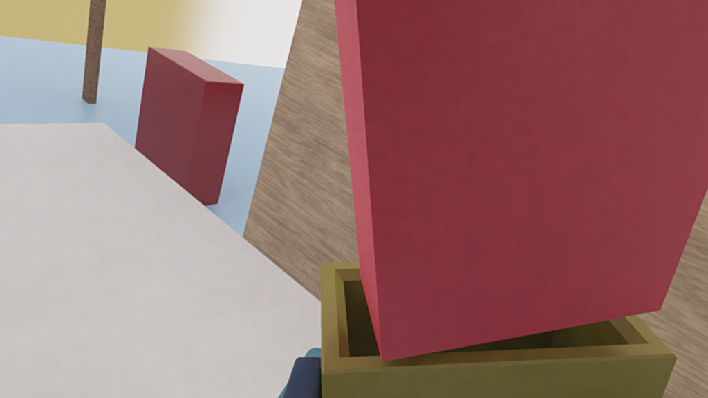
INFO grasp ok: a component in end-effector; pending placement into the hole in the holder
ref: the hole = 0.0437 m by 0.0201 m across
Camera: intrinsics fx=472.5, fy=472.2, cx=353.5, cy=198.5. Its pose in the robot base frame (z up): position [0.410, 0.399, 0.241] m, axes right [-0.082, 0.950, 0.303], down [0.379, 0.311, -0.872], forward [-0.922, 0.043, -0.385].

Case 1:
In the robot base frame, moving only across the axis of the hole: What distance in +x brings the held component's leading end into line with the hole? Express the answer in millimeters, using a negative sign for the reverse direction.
-3.5
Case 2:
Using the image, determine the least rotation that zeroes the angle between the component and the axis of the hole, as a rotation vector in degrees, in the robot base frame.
[-4, -9, -2]
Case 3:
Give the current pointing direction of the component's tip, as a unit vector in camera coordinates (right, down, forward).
[0.08, 0.83, 0.55]
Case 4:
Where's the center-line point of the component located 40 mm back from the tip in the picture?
x=529, y=42
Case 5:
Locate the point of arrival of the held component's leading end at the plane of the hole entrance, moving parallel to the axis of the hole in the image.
x=495, y=316
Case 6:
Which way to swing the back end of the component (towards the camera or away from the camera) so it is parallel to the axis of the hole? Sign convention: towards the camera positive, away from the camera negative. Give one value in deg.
-10
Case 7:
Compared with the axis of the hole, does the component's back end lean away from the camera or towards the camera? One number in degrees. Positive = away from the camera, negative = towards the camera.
-10
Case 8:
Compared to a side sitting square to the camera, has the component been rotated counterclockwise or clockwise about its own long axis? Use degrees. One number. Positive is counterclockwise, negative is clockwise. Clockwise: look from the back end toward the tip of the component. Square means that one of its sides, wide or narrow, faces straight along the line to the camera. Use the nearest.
+28
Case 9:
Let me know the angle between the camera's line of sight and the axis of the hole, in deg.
54°
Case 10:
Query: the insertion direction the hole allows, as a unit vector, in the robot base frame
[-0.04, 0.29, -0.95]
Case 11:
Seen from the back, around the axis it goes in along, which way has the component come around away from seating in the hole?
Counterclockwise
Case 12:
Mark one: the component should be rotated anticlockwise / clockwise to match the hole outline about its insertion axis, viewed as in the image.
clockwise
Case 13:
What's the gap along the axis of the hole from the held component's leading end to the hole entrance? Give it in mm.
3.9 mm
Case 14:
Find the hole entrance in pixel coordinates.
x=474, y=302
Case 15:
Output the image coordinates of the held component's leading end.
x=498, y=296
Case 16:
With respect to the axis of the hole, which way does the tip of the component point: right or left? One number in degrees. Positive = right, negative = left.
+2
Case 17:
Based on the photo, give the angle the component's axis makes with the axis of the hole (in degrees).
10°
